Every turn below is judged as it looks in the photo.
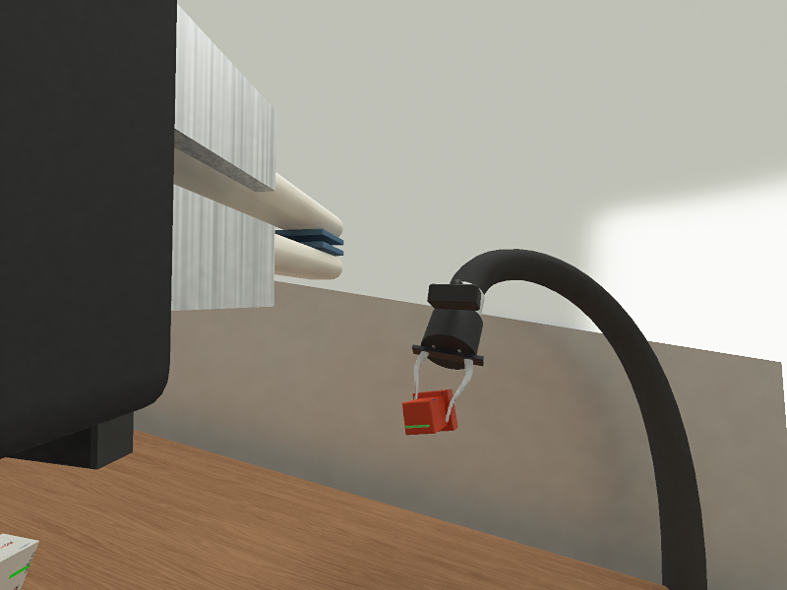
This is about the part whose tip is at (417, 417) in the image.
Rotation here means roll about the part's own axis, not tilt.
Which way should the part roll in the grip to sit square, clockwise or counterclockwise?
Clockwise
